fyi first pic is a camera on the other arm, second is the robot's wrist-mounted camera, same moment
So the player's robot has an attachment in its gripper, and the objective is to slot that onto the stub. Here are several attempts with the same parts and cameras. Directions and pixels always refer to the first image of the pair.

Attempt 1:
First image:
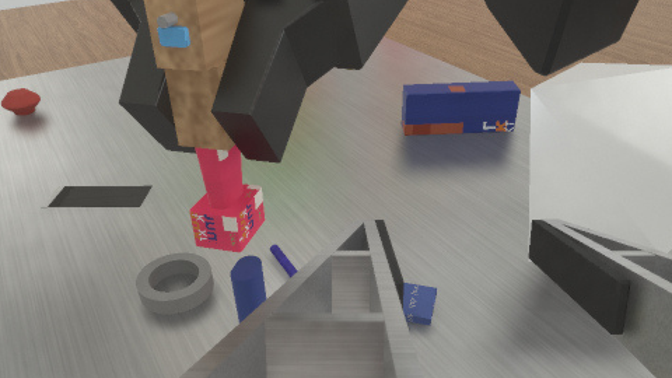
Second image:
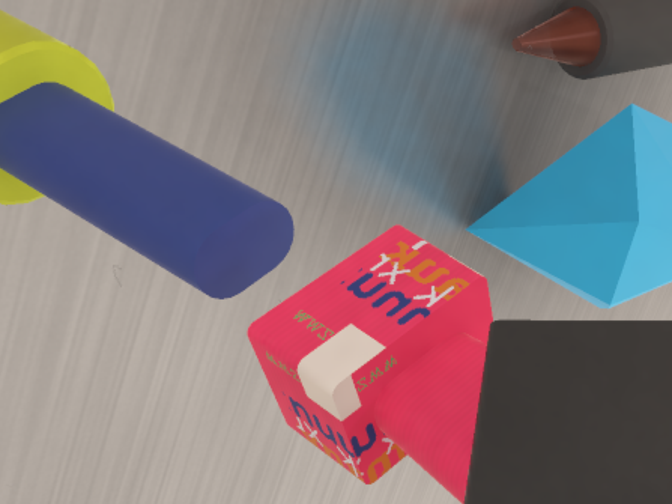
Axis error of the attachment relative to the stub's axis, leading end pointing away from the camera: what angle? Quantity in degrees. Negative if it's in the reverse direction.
-3.2

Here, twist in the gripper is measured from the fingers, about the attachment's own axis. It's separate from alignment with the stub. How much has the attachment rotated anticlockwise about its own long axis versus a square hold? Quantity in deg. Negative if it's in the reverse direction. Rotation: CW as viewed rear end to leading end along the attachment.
0.0

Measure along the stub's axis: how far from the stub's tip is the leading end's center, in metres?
0.012 m

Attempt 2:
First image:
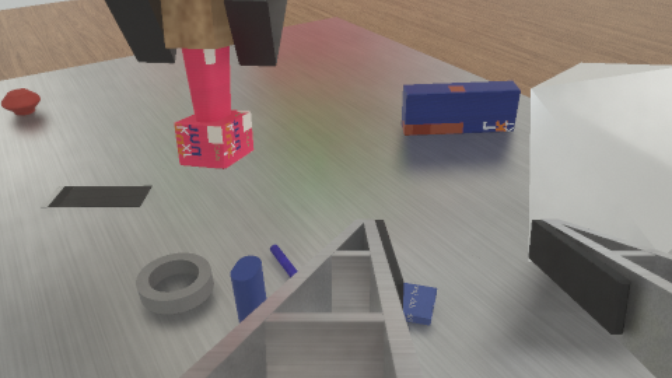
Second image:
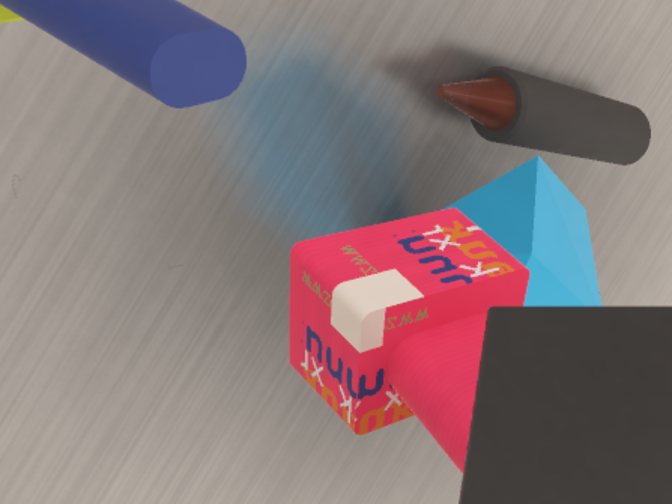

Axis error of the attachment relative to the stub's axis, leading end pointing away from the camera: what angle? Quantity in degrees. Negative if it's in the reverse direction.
-10.5

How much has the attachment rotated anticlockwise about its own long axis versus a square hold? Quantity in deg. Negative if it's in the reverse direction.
-17.2

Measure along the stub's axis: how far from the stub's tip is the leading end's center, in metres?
0.031 m

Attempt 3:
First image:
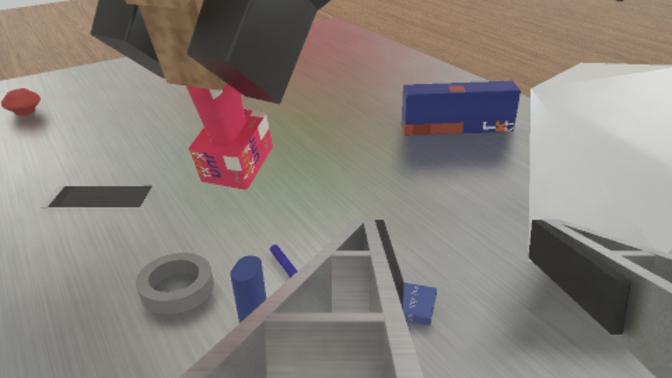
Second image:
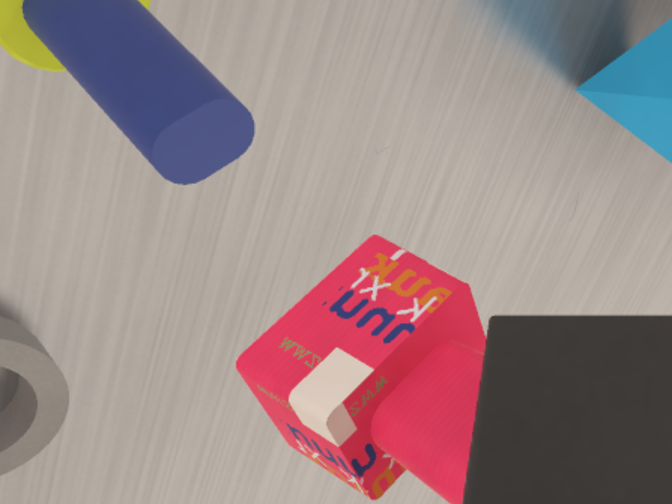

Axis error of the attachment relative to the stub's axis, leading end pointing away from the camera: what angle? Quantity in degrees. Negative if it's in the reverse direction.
+12.4

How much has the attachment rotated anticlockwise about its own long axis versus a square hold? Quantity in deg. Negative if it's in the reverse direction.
+6.6

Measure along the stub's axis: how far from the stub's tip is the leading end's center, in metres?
0.031 m

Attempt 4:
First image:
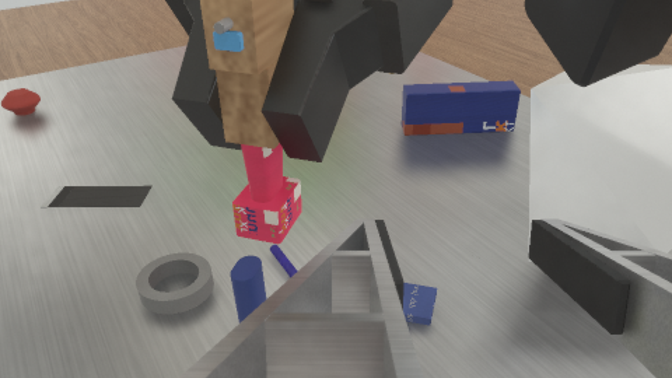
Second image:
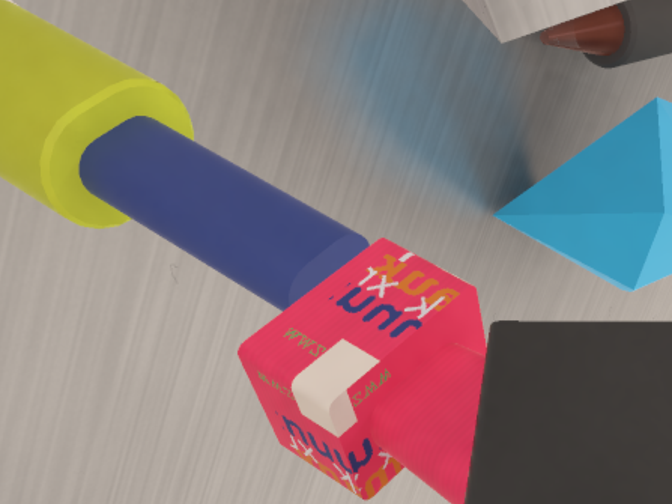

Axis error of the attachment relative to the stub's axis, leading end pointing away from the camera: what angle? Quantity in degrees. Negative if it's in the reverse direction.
+0.6

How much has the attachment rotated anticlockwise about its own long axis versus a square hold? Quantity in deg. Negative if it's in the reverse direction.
0.0

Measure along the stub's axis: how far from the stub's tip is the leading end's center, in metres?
0.010 m
